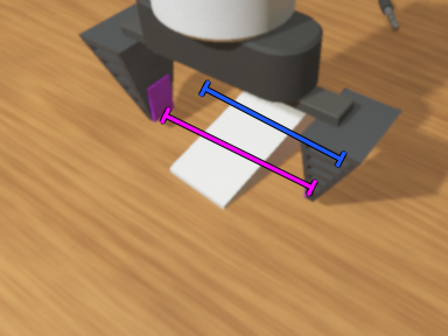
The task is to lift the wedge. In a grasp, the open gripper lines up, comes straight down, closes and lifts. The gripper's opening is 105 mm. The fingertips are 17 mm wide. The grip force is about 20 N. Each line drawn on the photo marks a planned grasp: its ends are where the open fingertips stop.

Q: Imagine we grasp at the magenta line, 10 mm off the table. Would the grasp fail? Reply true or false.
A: false
